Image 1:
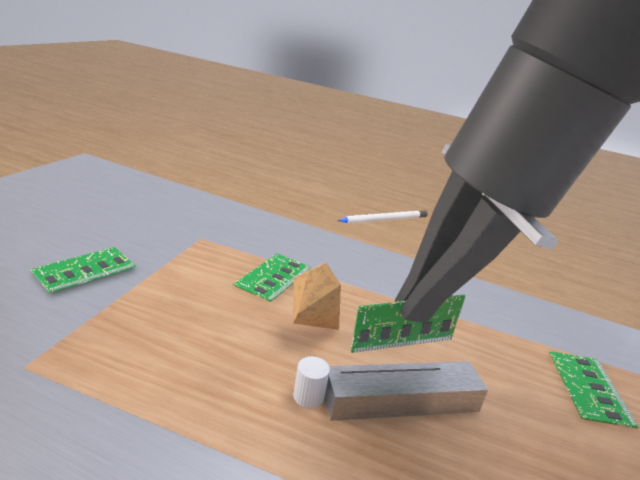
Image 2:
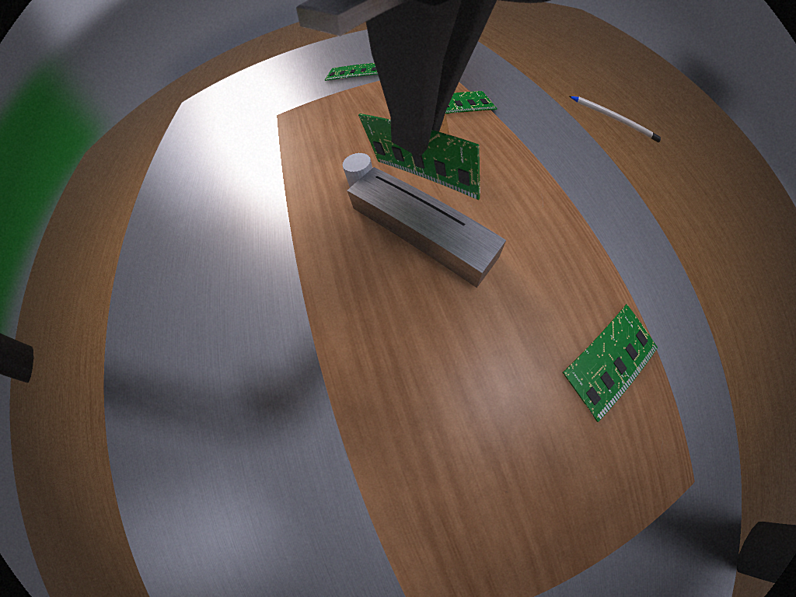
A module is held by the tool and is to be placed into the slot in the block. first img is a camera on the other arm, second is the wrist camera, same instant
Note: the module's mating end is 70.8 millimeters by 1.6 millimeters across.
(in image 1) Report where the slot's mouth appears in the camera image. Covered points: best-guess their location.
[391, 370]
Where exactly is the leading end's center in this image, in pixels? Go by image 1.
[402, 345]
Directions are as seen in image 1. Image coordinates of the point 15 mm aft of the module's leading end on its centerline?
[406, 329]
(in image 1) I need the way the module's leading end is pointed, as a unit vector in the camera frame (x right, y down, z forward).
[-0.08, 0.82, 0.57]
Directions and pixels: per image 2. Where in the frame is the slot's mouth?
[417, 198]
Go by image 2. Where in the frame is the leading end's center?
[425, 177]
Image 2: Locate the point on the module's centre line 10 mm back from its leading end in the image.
[422, 165]
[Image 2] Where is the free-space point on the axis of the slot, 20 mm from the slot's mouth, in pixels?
[415, 175]
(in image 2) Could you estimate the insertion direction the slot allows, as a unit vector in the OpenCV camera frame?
[0.10, 0.37, 0.92]
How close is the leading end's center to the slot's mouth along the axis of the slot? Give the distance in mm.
19 mm
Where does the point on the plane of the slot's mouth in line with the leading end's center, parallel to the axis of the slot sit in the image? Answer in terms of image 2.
[425, 198]
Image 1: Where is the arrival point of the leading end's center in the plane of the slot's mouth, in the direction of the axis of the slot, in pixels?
[396, 367]
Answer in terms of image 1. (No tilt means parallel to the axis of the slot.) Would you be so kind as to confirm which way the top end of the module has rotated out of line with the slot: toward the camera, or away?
Toward
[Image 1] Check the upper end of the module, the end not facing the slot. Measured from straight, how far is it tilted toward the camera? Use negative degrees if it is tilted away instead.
7.8°
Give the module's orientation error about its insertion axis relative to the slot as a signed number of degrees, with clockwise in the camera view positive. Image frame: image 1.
-3.3°
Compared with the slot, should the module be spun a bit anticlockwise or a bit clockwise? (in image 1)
clockwise
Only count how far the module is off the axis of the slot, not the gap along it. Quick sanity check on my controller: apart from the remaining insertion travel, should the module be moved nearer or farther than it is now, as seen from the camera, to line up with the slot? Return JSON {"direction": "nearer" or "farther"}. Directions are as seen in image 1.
{"direction": "nearer"}
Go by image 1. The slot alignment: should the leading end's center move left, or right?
left
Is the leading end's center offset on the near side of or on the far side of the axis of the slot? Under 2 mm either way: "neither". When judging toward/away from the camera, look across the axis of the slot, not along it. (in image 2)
neither
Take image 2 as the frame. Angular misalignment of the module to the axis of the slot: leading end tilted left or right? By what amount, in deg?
7.6 deg right
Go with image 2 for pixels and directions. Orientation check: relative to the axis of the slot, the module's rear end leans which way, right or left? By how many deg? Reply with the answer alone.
7.6 deg left
